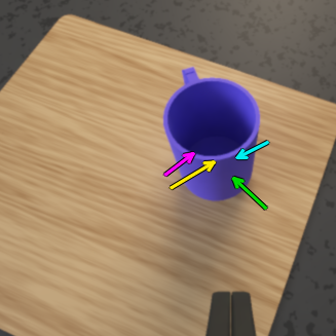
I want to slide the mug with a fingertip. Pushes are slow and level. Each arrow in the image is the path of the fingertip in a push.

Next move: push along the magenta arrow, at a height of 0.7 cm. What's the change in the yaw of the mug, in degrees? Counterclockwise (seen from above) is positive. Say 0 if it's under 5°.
-15
